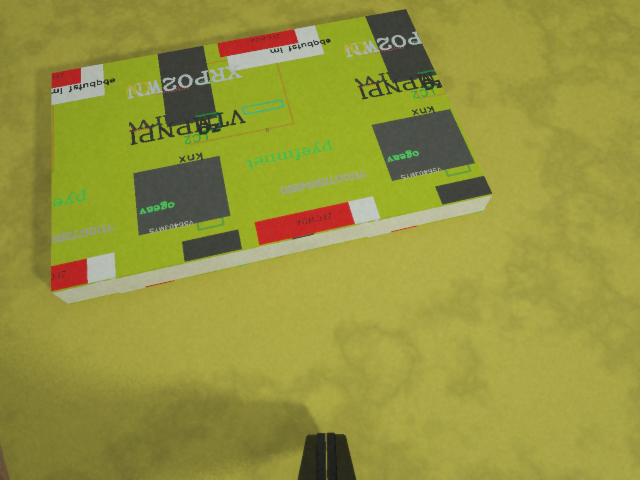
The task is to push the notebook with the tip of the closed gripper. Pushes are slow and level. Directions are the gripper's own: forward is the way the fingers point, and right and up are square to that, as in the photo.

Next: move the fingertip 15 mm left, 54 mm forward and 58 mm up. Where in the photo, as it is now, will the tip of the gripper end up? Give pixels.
[272, 172]

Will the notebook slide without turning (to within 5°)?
Yes

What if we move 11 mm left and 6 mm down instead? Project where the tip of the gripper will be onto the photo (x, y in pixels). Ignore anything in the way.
[281, 465]

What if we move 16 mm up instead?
[325, 388]

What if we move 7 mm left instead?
[298, 445]

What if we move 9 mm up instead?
[325, 414]
